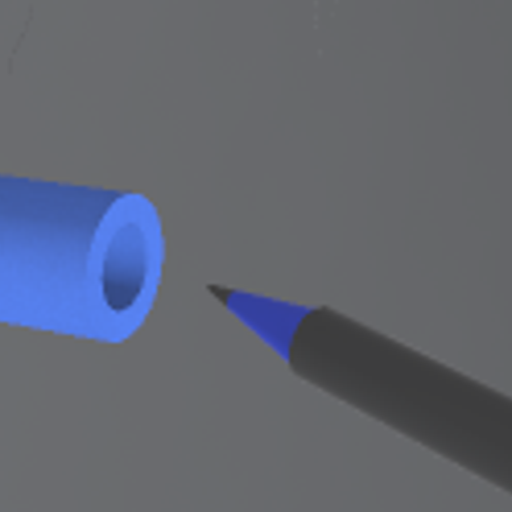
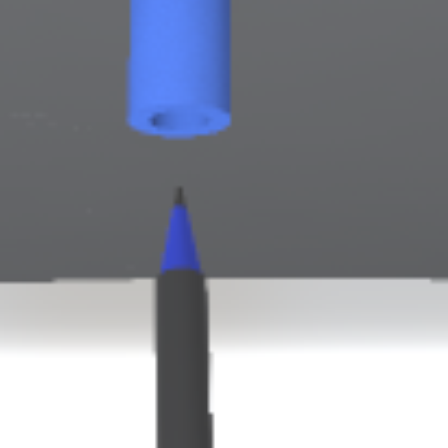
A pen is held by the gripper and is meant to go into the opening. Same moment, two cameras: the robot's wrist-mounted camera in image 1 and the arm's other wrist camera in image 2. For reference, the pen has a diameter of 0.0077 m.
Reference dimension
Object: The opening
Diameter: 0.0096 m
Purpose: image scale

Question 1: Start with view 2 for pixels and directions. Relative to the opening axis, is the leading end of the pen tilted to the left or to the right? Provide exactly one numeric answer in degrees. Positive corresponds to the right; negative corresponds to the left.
-1
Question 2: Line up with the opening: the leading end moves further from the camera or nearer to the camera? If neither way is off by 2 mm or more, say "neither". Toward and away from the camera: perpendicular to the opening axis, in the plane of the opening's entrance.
neither
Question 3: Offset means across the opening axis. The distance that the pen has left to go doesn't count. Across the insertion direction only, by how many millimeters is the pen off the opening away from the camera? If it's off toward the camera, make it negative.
-1 mm
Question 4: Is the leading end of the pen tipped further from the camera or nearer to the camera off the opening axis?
further
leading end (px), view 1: [210, 287]
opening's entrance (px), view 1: [125, 267]
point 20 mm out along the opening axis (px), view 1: [282, 292]
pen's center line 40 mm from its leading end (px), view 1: [475, 426]
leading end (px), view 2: [179, 188]
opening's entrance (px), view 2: [179, 120]
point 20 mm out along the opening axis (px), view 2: [179, 240]
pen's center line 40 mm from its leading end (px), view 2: [184, 415]
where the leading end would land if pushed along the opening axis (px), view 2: [179, 118]
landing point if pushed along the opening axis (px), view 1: [120, 272]
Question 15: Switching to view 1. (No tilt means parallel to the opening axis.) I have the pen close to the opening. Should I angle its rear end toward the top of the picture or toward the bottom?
Top
